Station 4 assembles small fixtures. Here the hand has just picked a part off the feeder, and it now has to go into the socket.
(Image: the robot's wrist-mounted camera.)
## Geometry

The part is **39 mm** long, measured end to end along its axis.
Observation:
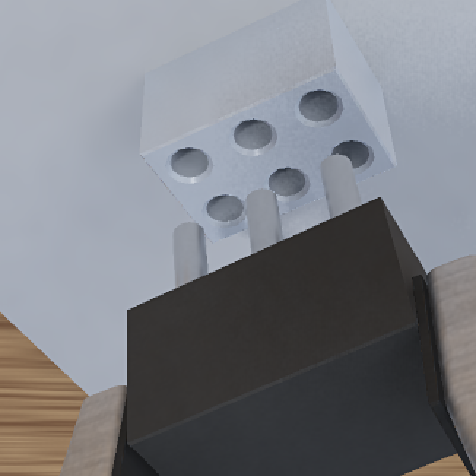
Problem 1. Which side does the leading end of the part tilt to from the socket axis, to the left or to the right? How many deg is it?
Left, 3 degrees

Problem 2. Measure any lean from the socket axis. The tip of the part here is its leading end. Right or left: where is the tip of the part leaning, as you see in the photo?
left

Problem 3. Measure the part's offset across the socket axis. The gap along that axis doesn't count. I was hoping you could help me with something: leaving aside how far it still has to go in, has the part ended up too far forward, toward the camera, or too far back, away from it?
forward

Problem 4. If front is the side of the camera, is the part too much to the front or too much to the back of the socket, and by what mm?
Too much to the front, 5.6 mm.

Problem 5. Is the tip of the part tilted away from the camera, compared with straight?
Yes

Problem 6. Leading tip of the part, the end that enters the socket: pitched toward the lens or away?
Away

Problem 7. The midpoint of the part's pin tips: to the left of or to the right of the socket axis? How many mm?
Right, 0.7 mm

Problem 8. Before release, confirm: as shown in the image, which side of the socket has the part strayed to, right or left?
Right

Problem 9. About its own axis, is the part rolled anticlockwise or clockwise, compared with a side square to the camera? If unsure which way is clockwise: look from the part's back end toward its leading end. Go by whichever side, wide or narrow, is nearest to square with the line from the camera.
Anticlockwise

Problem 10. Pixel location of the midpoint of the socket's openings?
(270, 161)

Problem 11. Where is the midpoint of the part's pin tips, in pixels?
(279, 227)

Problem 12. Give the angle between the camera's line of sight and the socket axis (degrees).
41 degrees

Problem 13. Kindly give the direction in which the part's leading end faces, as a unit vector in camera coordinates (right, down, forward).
[-0.12, -0.60, 0.79]

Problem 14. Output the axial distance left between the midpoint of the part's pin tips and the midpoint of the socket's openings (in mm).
21.6 mm

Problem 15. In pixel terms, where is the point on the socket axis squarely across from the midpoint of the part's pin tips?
(276, 254)

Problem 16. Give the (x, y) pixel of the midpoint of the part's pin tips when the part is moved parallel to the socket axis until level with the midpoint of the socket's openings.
(272, 135)

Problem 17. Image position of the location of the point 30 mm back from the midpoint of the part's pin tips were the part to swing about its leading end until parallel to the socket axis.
(292, 392)
